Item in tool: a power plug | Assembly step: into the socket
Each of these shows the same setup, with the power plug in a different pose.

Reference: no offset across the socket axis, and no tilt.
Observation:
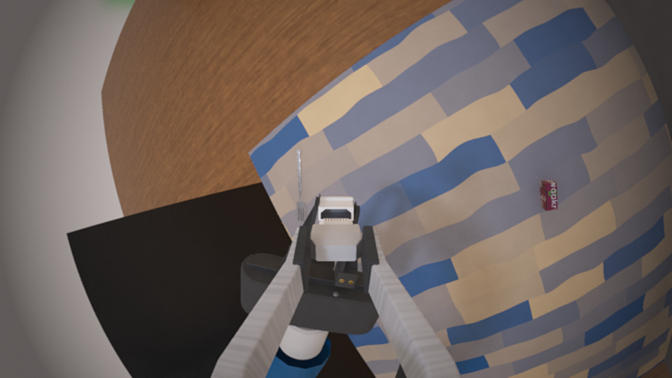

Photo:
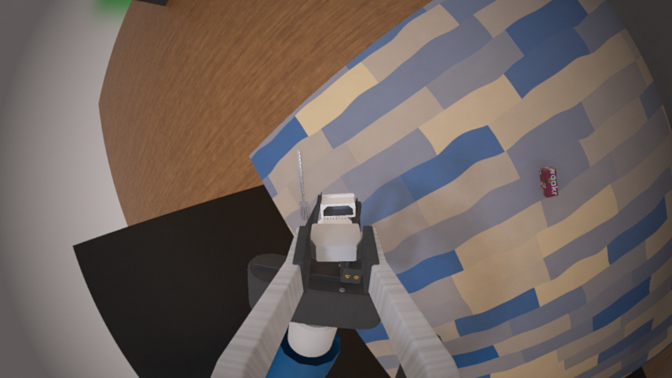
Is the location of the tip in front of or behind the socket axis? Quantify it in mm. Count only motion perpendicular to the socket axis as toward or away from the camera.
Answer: behind, 0.1 mm
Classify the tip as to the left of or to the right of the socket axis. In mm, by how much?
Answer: left, 2.3 mm
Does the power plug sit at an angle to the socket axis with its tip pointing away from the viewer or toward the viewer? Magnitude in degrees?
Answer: toward, 1 deg
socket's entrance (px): (338, 210)
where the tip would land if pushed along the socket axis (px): (334, 211)
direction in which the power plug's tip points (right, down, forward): [-0.02, -0.26, 0.96]

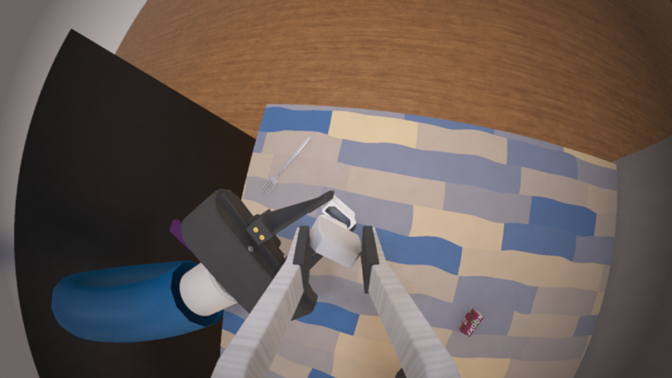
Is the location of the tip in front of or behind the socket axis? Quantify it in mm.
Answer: in front, 2.5 mm
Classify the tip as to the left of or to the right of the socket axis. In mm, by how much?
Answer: left, 4.7 mm
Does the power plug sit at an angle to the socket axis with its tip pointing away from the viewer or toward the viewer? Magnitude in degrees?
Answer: toward, 2 deg
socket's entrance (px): (339, 216)
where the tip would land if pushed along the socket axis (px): (332, 214)
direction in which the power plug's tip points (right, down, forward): [-0.05, -0.23, 0.97]

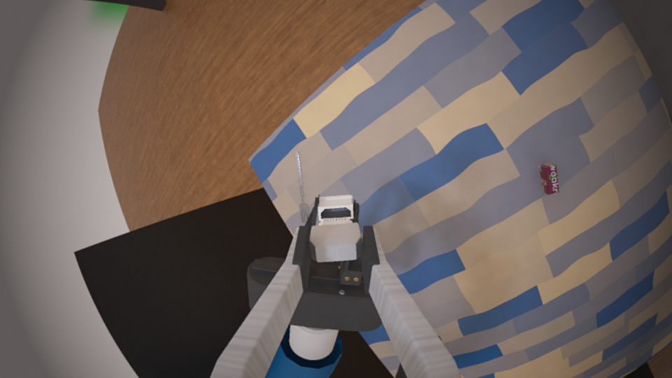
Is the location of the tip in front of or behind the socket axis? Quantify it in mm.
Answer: 0.0 mm
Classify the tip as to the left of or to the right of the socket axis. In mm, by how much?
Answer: left, 0.3 mm
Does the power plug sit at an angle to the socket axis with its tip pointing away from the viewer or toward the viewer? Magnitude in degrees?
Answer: 0 deg
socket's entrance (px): (335, 213)
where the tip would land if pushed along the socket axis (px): (335, 213)
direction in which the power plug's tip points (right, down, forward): [-0.01, -0.24, 0.97]
